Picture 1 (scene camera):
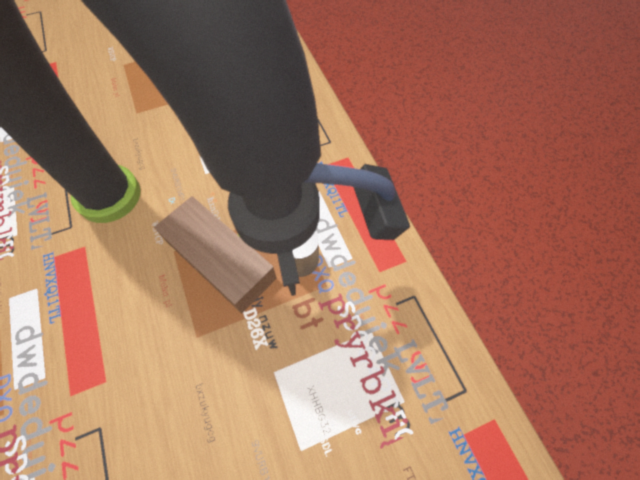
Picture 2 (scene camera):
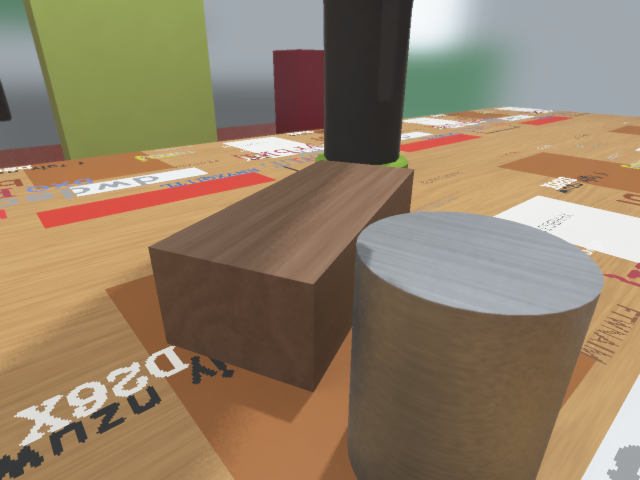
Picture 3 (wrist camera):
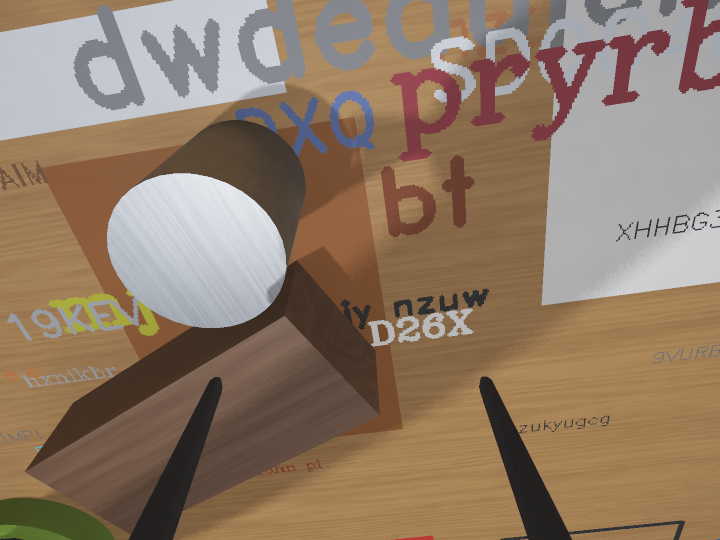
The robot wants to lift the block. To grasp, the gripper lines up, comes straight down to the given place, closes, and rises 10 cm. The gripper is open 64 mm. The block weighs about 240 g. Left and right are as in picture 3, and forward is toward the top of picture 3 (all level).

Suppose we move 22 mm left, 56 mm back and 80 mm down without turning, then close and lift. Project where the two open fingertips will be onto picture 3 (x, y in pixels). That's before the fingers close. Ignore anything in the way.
[237, 348] and [375, 348]

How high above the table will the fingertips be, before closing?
12 mm

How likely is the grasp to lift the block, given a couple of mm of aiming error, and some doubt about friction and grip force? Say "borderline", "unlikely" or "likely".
unlikely

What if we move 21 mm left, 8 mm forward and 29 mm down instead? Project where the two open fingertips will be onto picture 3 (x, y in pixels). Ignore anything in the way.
[171, 291] and [390, 291]

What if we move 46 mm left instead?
[32, 385] and [293, 384]

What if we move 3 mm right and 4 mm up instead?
[228, 393] and [493, 392]

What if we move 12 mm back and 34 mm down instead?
[254, 335] and [450, 335]

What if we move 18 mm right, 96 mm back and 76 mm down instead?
[326, 415] and [454, 414]

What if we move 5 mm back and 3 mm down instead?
[227, 390] and [474, 389]

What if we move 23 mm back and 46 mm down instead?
[263, 338] and [440, 337]

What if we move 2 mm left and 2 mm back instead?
[215, 390] and [471, 389]
